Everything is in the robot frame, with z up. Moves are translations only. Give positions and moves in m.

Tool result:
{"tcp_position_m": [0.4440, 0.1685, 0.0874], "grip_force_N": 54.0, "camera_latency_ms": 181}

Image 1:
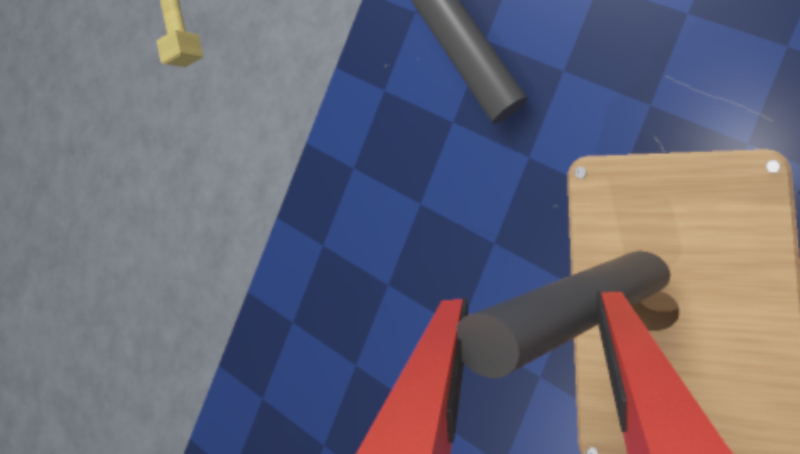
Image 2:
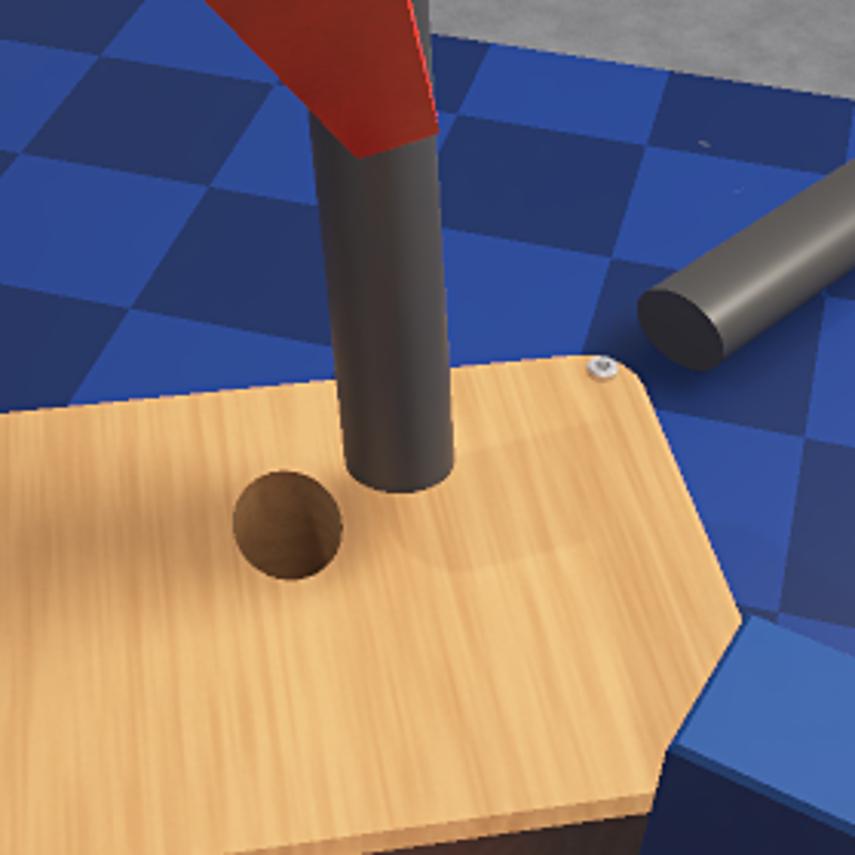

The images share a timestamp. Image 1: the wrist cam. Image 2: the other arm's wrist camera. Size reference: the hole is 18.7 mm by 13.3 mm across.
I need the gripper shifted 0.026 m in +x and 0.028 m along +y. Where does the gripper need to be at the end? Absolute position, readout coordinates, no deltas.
[0.4700, 0.1965, 0.0874]
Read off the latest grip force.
54.0 N
